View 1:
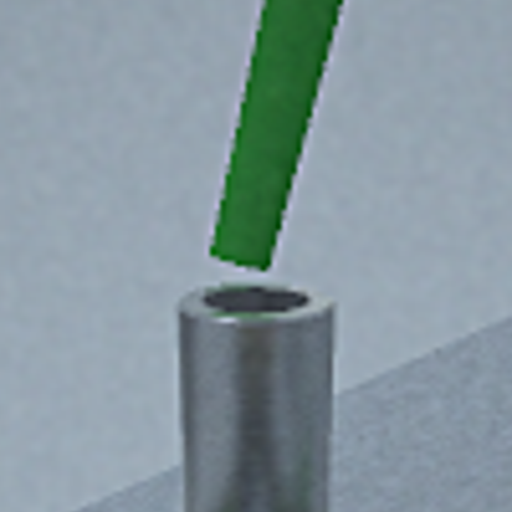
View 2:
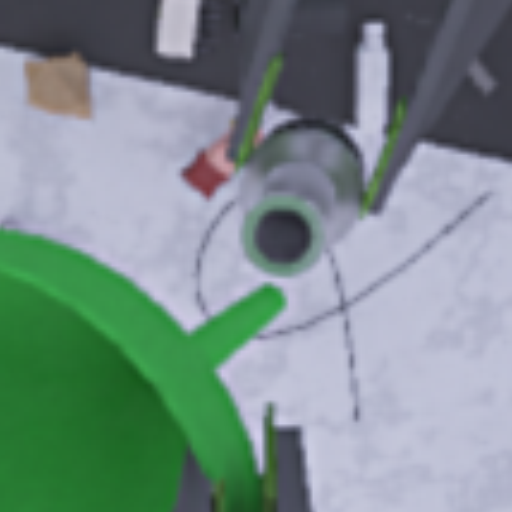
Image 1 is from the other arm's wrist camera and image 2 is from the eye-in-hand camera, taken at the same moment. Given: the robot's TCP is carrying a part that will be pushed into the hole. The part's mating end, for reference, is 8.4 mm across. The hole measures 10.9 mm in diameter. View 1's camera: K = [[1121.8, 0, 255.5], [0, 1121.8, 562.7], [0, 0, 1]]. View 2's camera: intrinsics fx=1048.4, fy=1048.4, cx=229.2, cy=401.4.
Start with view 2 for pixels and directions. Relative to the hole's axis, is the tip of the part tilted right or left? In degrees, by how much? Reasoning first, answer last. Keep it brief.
Tip at (270, 300)
50 mm back along its center line: (144, 395)
If it were straight, that would be at (230, 407)
The difference has a component of 86.2 px left
At about 6.97 px/mm, that's 86.2 / 6.97 = 12.4 mm
Its back end leans asin(12.4 / 50) = 14° that way, so its tip points right
Answer: right, 14°
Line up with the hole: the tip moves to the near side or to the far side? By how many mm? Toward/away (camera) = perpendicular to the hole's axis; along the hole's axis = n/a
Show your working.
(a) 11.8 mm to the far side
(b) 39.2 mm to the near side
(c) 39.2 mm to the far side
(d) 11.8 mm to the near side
View 2: tip at (270, 300), hole at (282, 236)
View 1: tip at (239, 262), hole at (256, 300)
Let g be the gap along the axis, d the offset away from view 2's camera, and s the offset to the right in view 2
s ≈ 1.9 mm
In view 2 it looks 11.6 mm out along the axis: 0.26 g + 0.96 d - 0.02 s = 11.6
In view 1 it looks 4.0 mm out along the axis: 0.97 g + 0.23 d = 4.0
Solving: g = 1.3 mm, d = 11.8 mm
Answer: d
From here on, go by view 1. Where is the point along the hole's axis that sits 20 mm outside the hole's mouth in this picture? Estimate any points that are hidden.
(256, 83)
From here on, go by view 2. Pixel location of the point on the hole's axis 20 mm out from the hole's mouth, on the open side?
(270, 267)
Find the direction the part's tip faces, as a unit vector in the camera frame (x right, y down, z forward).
[0.40, -0.36, 0.84]
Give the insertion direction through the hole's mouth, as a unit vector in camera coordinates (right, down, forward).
[0.15, -0.39, 0.91]
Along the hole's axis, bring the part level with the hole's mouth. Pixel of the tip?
(270, 297)
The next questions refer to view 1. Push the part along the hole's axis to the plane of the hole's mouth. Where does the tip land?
(239, 274)
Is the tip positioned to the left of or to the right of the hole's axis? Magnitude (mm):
left, 1.7 mm
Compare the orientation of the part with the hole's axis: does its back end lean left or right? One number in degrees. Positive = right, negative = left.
14
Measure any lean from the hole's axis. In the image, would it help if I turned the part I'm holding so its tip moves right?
Yes
